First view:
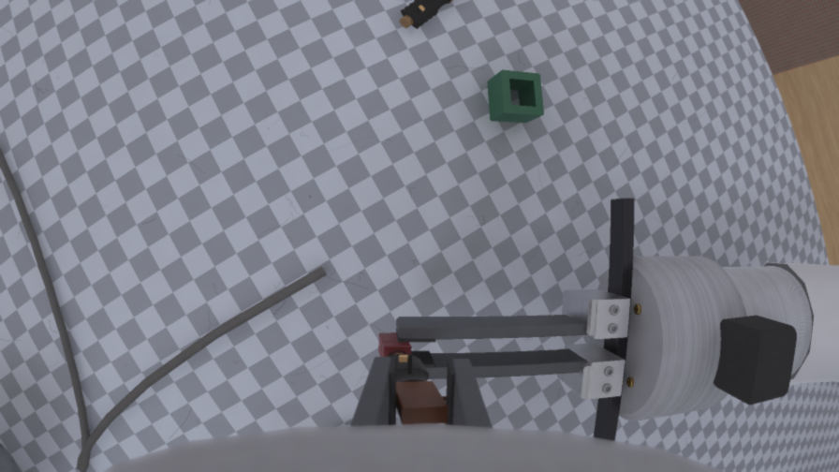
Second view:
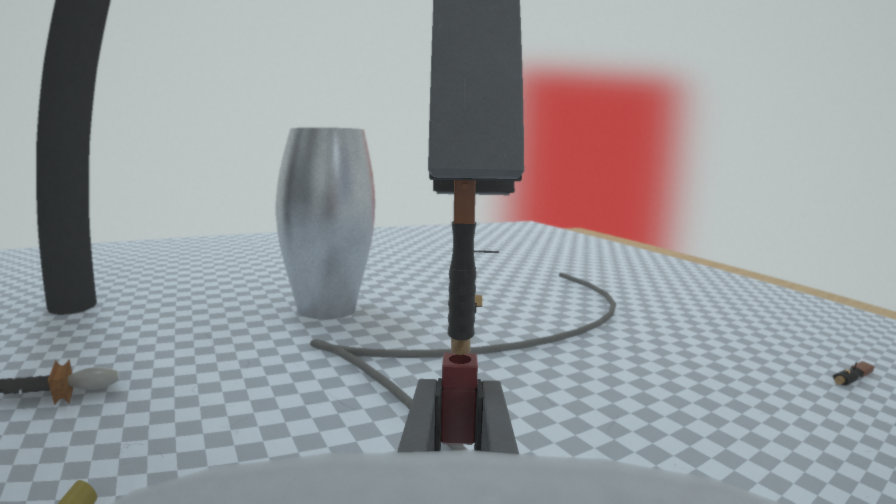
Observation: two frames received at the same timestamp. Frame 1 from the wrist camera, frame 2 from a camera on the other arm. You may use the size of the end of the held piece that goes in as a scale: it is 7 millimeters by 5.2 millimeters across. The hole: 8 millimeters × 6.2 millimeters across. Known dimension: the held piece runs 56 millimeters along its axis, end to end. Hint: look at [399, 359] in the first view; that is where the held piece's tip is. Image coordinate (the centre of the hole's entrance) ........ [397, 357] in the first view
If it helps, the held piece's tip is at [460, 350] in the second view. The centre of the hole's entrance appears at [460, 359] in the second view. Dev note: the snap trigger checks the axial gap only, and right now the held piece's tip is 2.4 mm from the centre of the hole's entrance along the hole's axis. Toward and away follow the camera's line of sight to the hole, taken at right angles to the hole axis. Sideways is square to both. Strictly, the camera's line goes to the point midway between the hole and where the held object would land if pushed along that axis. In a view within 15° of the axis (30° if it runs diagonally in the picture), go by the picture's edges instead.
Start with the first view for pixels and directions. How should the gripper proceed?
It's lined up and straight, so push it straight in.

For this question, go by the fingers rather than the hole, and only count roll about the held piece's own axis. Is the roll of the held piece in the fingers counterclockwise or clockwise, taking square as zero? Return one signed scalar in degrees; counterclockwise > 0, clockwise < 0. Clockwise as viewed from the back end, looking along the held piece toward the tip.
0

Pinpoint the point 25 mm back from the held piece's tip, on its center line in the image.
[408, 379]

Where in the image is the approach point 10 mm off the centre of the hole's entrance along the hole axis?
[401, 364]

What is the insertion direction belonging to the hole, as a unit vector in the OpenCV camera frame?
[-0.17, -0.03, 0.99]

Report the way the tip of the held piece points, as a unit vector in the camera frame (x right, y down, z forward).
[-0.17, -0.03, 0.99]

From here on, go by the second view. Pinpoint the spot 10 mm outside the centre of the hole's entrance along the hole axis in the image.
[461, 323]

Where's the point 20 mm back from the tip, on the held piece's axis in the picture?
[462, 277]

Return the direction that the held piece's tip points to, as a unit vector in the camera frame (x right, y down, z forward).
[-0.02, 0.99, 0.12]

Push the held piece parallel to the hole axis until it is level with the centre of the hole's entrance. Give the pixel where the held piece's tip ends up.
[460, 359]

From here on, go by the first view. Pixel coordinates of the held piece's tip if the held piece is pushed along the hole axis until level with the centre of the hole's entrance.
[398, 357]
